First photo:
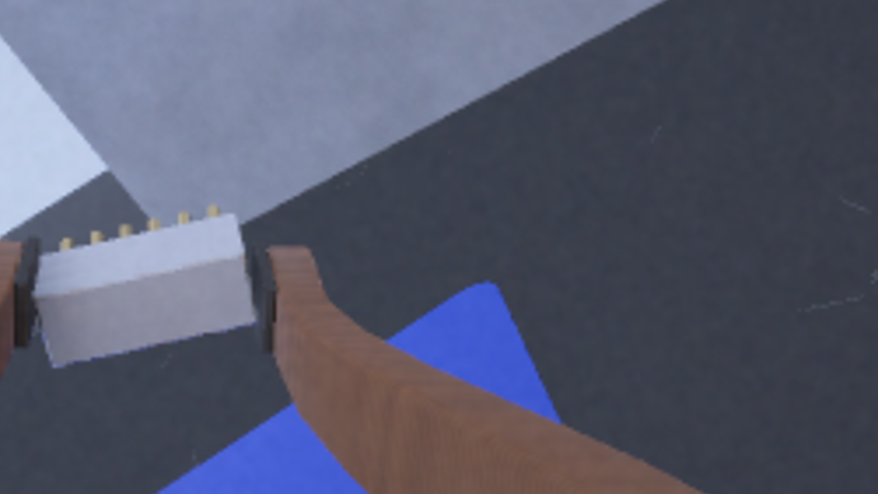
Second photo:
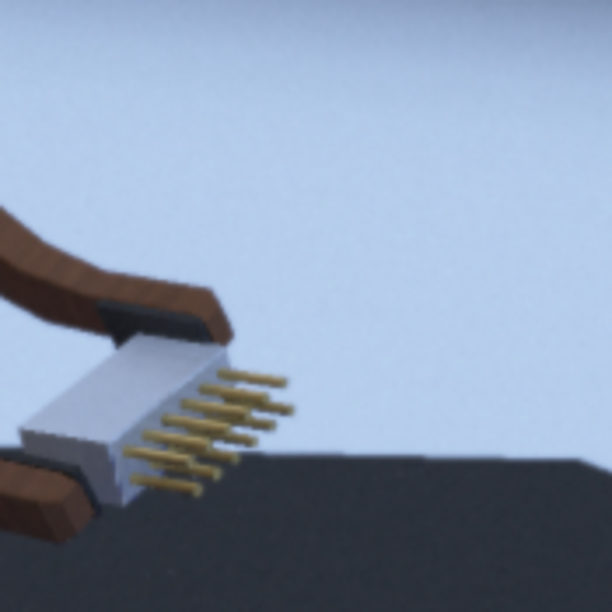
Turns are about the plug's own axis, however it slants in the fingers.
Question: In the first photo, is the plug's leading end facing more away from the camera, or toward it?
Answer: Away
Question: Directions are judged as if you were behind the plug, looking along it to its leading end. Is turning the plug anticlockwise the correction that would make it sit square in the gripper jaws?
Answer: No
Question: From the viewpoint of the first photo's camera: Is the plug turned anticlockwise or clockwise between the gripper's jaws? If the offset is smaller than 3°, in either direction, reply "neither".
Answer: Anticlockwise
